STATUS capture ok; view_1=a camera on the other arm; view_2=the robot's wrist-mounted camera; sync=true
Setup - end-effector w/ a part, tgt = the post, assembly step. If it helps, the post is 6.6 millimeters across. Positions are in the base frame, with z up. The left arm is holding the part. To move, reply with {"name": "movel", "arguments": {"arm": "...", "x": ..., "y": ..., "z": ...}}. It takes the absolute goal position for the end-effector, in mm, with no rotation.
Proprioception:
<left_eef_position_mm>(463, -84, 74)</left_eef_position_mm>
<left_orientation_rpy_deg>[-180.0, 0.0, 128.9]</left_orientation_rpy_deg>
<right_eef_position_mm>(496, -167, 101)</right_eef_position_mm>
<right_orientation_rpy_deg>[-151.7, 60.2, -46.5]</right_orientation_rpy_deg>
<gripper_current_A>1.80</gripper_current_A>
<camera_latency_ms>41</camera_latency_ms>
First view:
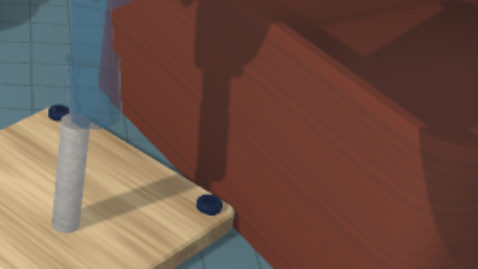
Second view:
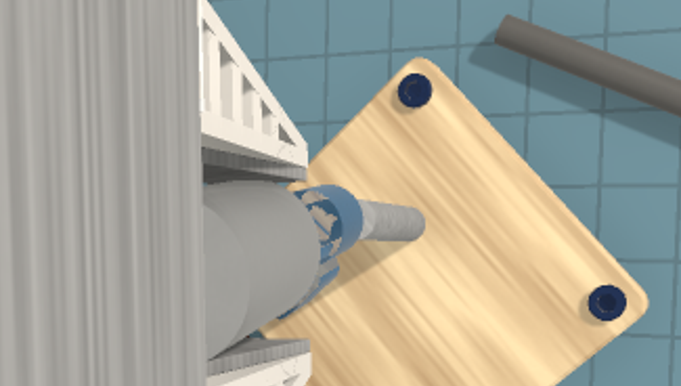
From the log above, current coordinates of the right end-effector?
(496, -167, 101)
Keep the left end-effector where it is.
{"name": "movel", "arguments": {"arm": "left", "x": 463, "y": -84, "z": 74}}
